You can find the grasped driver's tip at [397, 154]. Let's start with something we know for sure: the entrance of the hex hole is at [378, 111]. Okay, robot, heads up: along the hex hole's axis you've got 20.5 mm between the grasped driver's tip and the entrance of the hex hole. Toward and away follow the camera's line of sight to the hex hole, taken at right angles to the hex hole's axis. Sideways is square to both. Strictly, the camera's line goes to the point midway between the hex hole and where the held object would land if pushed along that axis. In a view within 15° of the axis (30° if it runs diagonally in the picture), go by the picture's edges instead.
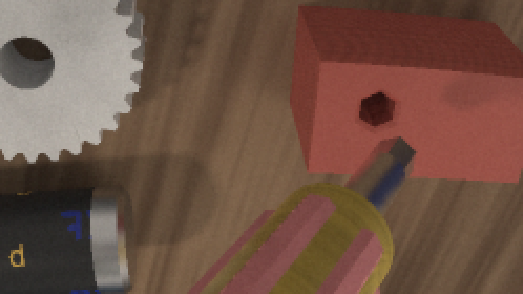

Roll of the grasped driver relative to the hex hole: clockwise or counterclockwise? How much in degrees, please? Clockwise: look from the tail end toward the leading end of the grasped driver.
1° counterclockwise
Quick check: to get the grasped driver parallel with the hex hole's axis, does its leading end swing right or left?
left
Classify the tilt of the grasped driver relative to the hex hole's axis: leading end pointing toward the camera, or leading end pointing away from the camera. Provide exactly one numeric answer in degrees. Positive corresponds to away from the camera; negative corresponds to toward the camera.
18
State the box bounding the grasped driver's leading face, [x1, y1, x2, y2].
[381, 138, 414, 170]
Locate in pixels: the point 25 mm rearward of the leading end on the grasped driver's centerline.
[359, 205]
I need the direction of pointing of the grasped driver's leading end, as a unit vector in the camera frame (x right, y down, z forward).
[0.51, -0.56, 0.65]
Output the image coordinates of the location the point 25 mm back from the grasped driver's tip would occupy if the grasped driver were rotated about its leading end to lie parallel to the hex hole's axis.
[425, 220]
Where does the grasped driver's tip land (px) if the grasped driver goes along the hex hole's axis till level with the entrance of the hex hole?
[378, 111]
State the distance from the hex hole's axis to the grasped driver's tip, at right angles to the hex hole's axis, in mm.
0.0
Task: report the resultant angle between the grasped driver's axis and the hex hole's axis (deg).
31
